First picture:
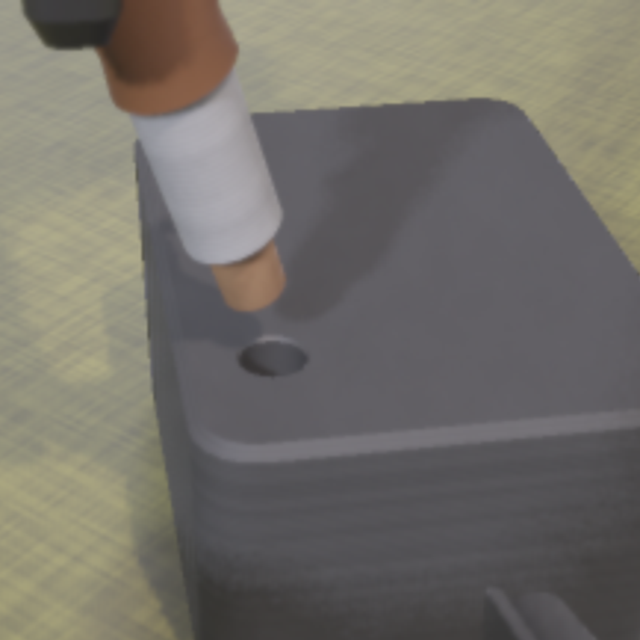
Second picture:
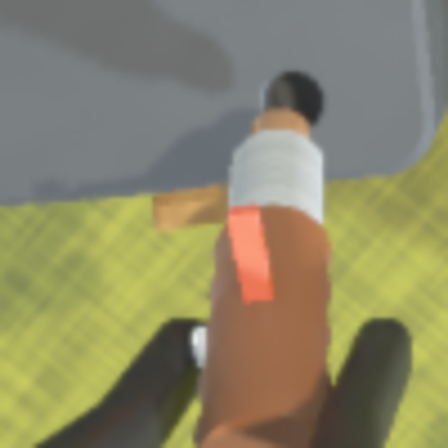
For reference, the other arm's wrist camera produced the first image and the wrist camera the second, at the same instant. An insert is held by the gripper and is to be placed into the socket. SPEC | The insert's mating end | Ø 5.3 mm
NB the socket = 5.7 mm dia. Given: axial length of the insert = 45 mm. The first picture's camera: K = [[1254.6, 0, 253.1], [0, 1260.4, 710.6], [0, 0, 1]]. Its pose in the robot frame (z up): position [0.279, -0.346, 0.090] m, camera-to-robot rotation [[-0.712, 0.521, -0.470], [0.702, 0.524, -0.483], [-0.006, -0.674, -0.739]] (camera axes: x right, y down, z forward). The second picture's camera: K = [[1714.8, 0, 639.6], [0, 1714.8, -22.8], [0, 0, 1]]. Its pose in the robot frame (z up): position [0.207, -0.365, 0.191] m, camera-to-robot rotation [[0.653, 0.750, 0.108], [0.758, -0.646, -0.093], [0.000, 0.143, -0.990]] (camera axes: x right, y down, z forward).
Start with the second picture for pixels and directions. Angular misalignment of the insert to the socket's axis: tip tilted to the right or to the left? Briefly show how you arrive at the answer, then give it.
Tip at (279,132)
30 mm back along its center line: (268,333)
If it were straight, that would be at (196,226)
The difference has a component of 63.0 px to the right
At about 13.28 px/mm, that's 63.0 / 13.28 = 4.7 mm
Its rear end leans asin(4.7 / 30) = 9° that way, so its tip points to the left
Answer: left

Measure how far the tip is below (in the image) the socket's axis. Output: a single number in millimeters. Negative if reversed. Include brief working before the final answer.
Tip at (279,132), socket at (292,101)
Gap along the axis ≈ 6.2 mm
Pushed straight in, it lands at (293,117)
Its miss has a component of 15.4 px toward the bottom of the picture
Scale that way ≈ 10.28 px/mm
Offset = 15.4 / 10.28 = 1.5 mm
Answer: 1.5

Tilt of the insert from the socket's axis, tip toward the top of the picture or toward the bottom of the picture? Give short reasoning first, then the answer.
Tip at (279,132)
30 mm back along its center line: (268,333)
If it were straight, that would be at (196,226)
The difference has a component of 114.1 px toward the bottom of the picture
At about 12.82 px/mm, that's 114.1 / 12.82 = 8.9 mm
Its rear end leans asin(8.9 / 30) = 17° that way, so its tip points toward the top of the picture
Answer: up

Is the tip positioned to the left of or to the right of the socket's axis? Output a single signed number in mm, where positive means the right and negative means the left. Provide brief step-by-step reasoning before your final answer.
Tip at (279,132), socket at (292,101)
Gap along the axis ≈ 6.2 mm
Pushed straight in, it lands at (293,117)
Its miss has a component of 0.3 px to the right
Scale that way ≈ 10.5 px/mm
Offset = 0.3 / 10.5 = 0.0 mm
Answer: 0.0
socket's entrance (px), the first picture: (272,356)
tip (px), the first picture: (255,289)
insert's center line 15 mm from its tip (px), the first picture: (194,126)
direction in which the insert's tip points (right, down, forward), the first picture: [0.29, 0.50, 0.81]
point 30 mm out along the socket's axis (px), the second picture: (215,184)
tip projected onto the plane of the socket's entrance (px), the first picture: (255,357)
